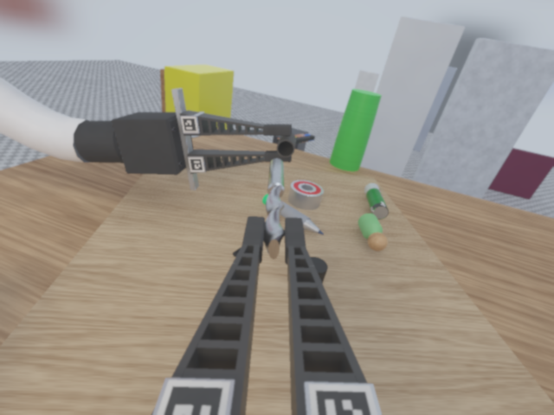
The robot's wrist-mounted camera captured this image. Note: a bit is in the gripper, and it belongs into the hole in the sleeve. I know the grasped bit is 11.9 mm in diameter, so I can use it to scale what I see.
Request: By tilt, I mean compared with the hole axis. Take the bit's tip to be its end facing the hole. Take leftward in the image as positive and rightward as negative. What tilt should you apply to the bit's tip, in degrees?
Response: -5°
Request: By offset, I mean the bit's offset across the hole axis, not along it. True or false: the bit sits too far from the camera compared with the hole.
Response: True
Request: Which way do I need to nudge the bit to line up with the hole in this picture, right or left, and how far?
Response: Right, 3.9 mm
